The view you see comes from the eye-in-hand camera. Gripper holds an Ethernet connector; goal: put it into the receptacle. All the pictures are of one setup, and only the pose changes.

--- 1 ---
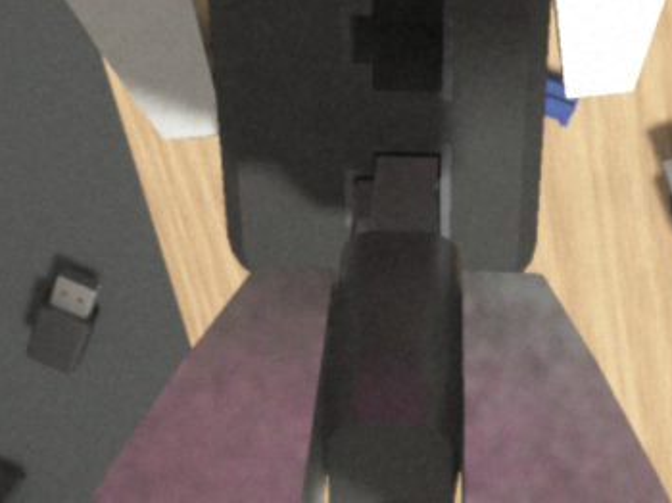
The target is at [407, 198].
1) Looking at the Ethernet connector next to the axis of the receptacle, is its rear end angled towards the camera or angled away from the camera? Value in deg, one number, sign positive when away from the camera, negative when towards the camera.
0
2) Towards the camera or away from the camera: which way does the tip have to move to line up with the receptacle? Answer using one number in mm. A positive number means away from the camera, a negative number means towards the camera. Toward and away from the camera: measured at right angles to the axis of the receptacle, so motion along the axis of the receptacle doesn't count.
0.0
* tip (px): [407, 199]

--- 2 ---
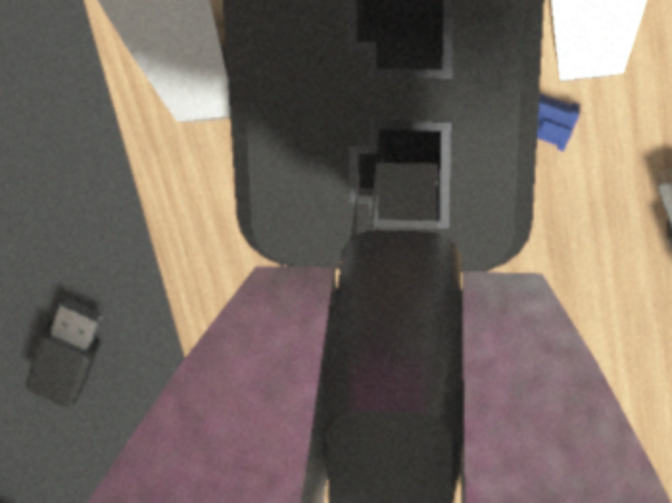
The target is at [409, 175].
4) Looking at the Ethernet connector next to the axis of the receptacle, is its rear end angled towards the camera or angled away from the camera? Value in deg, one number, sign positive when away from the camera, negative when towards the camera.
0
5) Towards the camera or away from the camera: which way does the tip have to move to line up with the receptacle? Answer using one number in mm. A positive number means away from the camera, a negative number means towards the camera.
0.0
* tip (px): [407, 207]

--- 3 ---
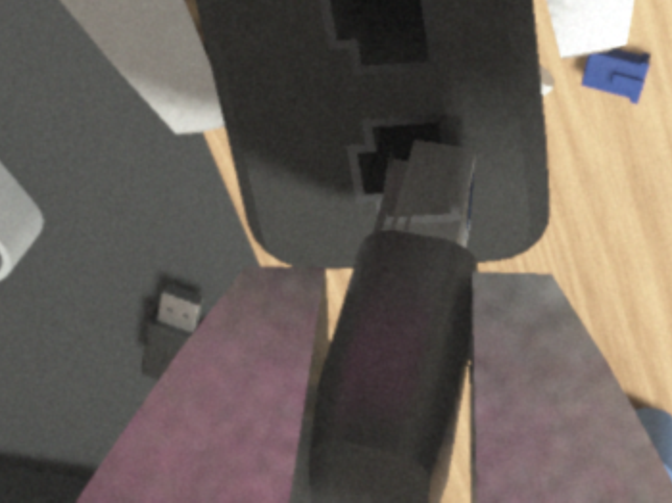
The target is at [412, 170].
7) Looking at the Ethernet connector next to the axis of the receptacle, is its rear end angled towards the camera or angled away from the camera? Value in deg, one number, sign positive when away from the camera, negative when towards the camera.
8
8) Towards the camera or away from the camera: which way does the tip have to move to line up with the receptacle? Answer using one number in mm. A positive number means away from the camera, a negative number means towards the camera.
0.6
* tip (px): [443, 182]

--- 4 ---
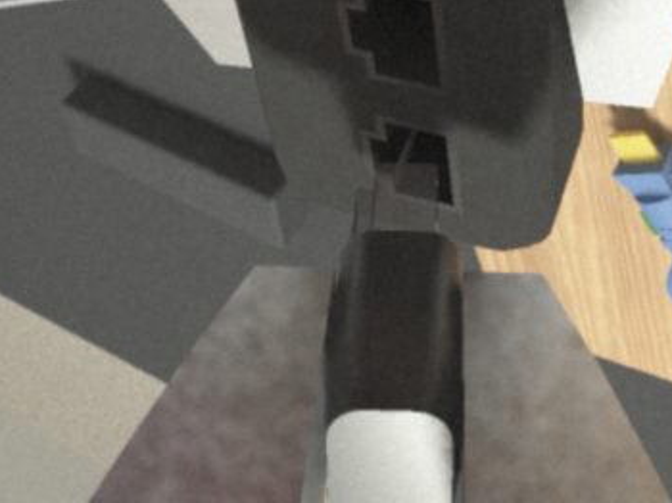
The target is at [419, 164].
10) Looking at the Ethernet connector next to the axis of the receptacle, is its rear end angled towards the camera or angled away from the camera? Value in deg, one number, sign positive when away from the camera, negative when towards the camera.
-24
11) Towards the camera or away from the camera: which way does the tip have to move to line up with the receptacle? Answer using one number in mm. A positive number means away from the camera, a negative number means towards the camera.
-1.5
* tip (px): [407, 207]

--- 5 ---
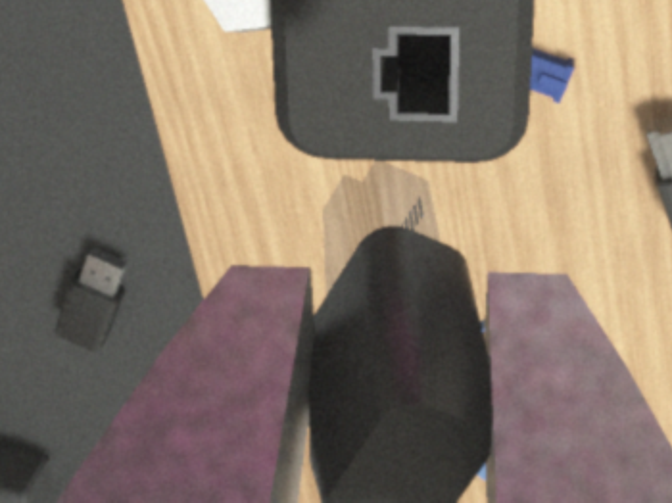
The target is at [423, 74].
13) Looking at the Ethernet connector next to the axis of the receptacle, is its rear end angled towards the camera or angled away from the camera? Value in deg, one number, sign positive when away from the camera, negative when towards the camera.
-1
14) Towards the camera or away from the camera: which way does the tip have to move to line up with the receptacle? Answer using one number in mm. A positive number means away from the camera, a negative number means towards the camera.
-0.4
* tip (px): [377, 208]

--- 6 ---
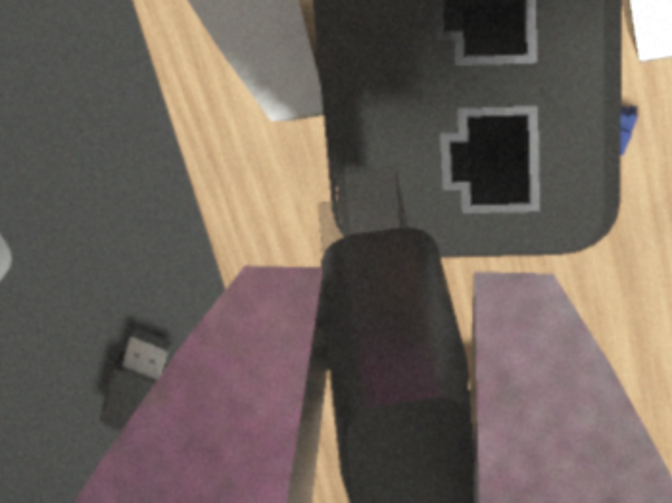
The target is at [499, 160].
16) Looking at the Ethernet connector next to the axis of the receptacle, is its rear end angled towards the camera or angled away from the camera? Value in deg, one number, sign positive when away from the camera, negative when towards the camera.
-1
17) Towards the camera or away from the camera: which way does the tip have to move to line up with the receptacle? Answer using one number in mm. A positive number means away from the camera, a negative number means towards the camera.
-0.5
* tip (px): [368, 214]

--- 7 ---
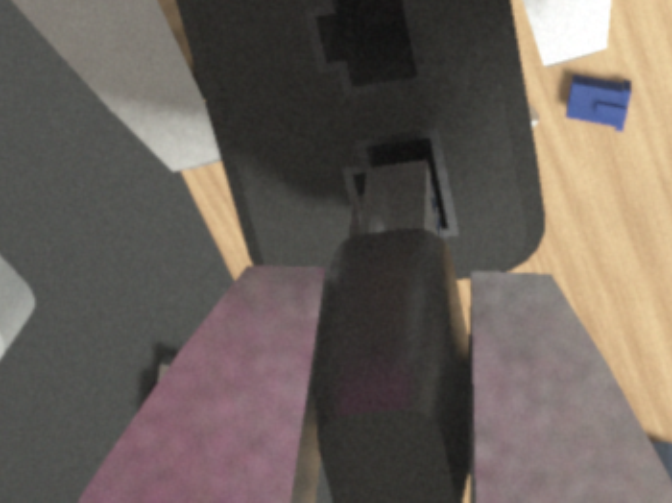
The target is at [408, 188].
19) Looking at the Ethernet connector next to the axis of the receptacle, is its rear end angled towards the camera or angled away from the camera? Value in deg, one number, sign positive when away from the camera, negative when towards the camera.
0
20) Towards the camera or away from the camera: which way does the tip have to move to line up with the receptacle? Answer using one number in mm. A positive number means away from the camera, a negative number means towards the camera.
0.0
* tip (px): [407, 207]
